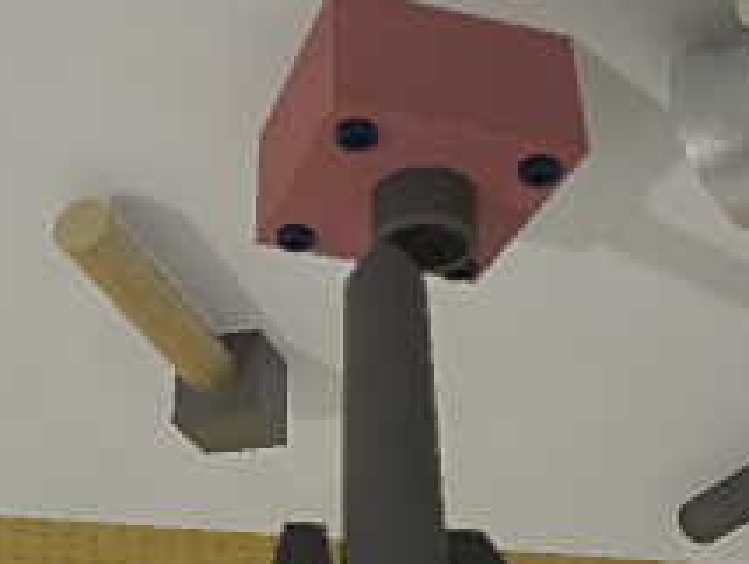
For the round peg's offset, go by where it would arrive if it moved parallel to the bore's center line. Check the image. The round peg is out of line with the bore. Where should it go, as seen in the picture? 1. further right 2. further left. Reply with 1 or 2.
1
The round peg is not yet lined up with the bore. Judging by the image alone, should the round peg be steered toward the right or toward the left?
Toward the right
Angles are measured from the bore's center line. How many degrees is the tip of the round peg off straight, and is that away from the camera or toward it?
19°, away from the camera
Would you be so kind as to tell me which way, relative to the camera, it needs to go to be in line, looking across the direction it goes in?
Away from the camera
